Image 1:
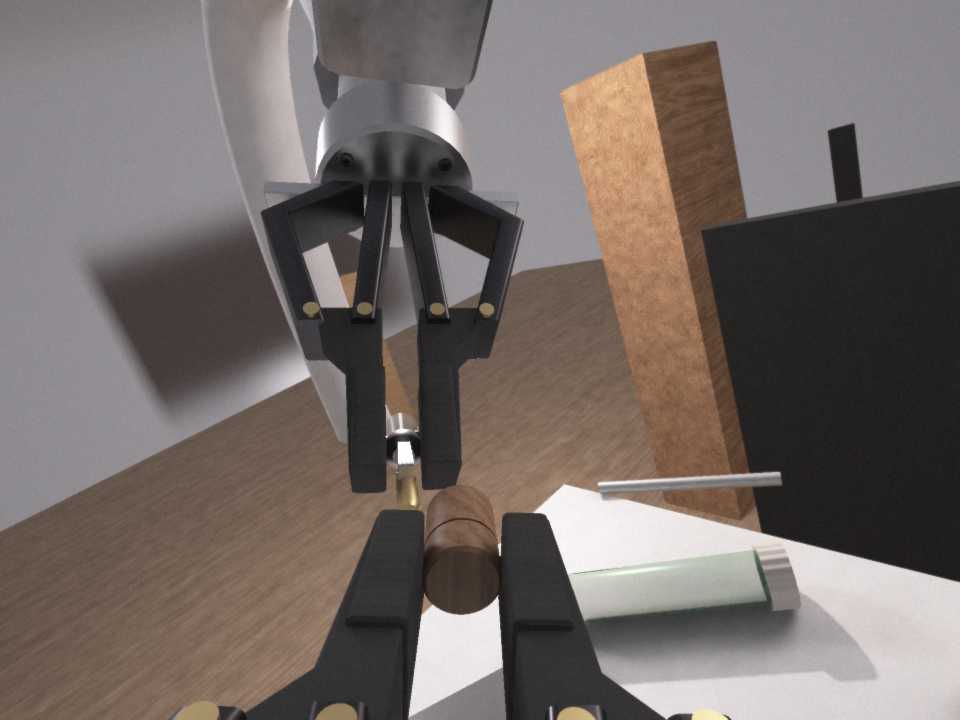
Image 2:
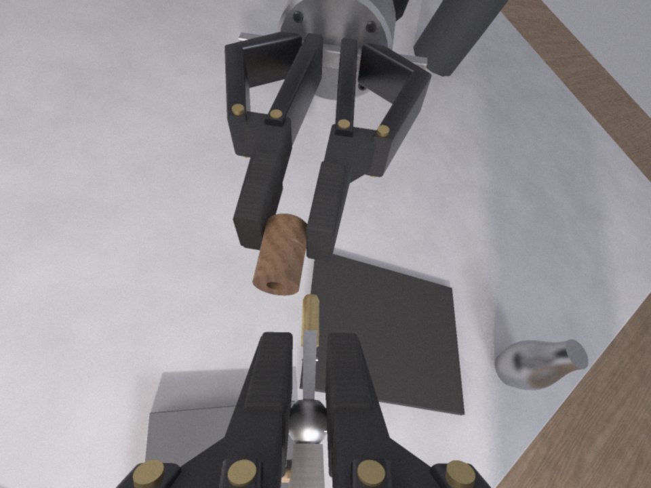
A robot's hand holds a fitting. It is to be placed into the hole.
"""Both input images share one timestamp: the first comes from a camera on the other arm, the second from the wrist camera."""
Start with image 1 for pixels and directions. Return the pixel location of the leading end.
(409, 512)
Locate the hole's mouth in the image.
(460, 514)
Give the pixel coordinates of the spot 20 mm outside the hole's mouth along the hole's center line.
(458, 474)
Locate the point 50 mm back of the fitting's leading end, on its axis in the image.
(401, 431)
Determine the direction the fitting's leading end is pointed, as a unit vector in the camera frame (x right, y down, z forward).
[0.17, 0.24, -0.95]
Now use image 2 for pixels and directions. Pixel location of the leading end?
(310, 296)
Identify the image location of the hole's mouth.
(275, 286)
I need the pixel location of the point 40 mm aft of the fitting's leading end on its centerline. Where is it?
(307, 437)
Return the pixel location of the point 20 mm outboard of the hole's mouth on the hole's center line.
(263, 347)
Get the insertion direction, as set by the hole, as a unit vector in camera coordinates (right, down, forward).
[0.12, -0.85, 0.51]
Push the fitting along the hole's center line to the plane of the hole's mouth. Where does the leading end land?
(311, 291)
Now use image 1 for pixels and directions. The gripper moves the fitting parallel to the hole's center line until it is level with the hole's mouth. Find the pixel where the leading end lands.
(408, 516)
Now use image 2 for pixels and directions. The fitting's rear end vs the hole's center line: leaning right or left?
right
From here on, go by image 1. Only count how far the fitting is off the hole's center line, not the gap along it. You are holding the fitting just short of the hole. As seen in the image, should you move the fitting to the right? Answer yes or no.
Yes
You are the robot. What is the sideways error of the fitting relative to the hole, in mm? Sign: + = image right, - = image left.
-11.7 mm
